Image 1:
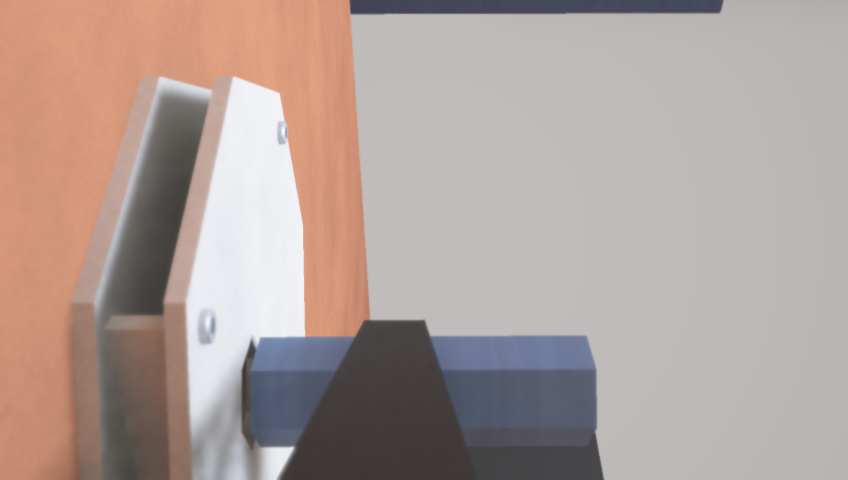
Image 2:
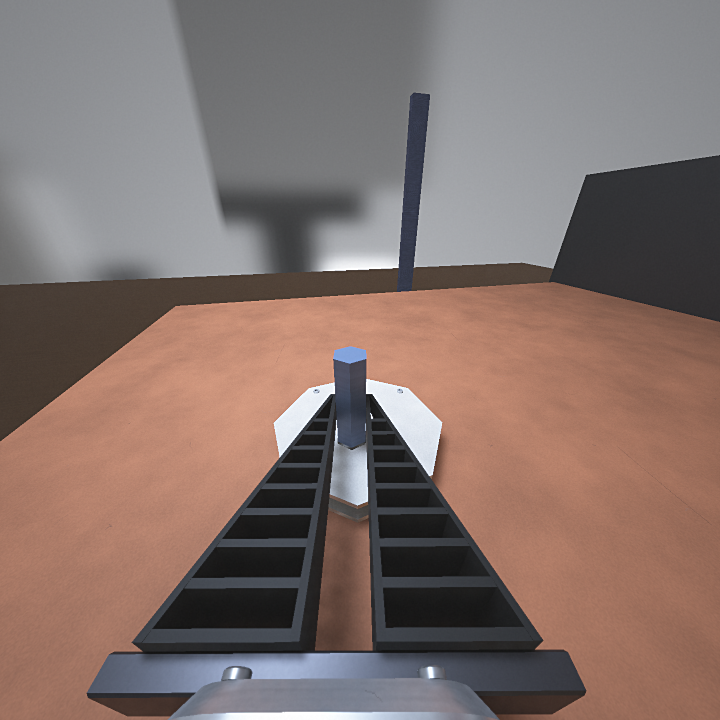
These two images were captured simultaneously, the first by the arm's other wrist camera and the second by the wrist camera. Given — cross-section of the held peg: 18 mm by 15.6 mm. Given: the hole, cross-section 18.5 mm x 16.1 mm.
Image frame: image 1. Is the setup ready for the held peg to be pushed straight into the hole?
Yes. It's lined up and straight, so push it straight in.
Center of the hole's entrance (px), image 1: (252, 392)
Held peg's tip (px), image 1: (260, 392)
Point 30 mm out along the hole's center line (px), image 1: (435, 391)
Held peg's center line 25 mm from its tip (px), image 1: (412, 391)
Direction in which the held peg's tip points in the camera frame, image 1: [-1.00, 0.00, 0.00]
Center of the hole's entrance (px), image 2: (352, 437)
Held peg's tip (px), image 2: (351, 435)
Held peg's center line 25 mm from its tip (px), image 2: (351, 401)
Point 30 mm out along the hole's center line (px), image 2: (351, 395)
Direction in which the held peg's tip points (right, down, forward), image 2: [0.00, 0.88, 0.48]
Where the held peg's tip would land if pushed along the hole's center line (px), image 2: (352, 437)
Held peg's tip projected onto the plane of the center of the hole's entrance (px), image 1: (252, 392)
